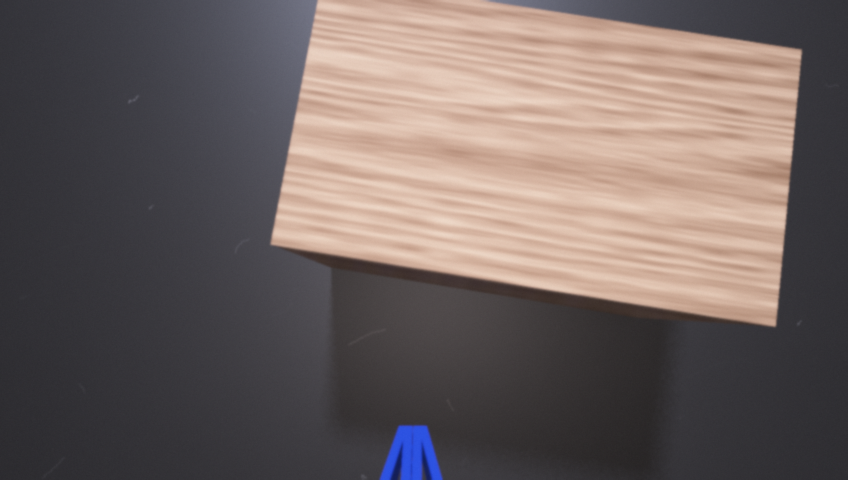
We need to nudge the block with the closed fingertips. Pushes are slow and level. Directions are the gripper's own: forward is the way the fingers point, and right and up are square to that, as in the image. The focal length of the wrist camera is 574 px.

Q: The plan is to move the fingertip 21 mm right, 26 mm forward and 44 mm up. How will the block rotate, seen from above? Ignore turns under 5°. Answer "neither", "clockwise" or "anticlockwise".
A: neither

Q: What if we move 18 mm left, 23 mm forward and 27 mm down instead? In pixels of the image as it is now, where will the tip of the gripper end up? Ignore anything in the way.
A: (353, 449)

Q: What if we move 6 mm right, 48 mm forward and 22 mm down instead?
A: (434, 380)

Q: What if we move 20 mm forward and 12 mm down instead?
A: (414, 416)
